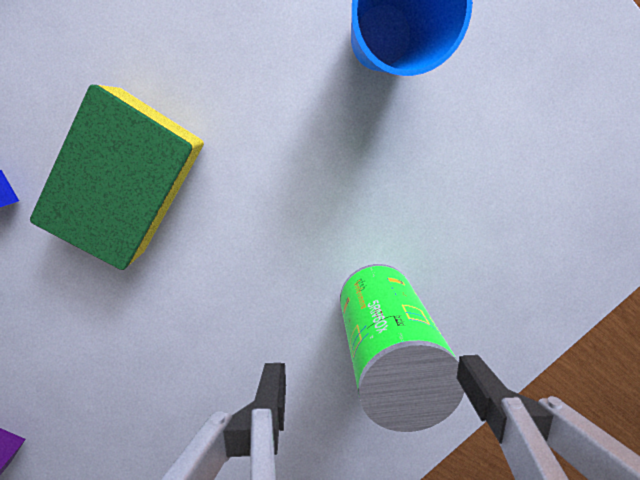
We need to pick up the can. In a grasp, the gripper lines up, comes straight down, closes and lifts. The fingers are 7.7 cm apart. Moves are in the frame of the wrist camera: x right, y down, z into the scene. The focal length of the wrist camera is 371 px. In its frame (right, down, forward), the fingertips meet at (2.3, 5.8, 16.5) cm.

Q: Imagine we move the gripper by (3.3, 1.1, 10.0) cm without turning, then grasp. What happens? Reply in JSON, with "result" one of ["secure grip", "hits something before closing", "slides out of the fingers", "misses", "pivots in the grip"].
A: {"result": "secure grip"}
